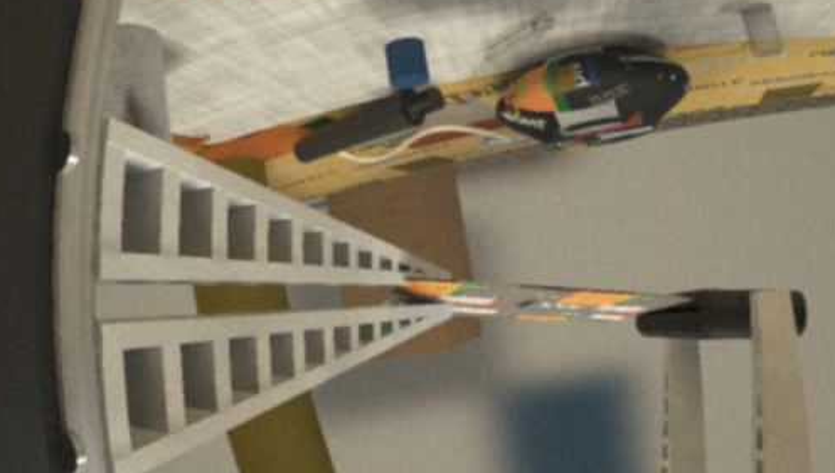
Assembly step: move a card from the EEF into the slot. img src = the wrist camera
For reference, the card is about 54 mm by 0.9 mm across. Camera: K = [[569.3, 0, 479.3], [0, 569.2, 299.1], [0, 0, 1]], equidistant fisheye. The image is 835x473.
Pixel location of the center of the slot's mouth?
x=665, y=311
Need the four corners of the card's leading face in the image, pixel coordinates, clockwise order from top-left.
x=608, y=319, x=690, y=297, x=690, y=300, x=609, y=321
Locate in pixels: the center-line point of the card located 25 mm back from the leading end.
x=580, y=307
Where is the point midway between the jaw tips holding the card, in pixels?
x=433, y=295
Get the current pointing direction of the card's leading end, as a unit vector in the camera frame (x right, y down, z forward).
[0.96, 0.05, 0.28]
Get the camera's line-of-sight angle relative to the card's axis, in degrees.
57
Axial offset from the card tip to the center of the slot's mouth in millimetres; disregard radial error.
7.7 mm
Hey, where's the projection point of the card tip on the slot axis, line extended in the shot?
x=645, y=311
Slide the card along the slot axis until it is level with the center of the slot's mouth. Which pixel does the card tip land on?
x=666, y=310
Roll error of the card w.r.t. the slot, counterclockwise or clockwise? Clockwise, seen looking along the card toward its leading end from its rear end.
counterclockwise
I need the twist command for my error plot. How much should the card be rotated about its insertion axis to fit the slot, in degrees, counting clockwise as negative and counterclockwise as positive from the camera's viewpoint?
-7°
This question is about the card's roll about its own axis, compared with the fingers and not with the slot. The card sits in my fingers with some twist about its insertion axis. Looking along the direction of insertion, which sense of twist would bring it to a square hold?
Clockwise
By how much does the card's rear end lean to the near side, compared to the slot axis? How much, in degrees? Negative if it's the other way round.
13
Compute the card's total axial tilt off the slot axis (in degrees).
13
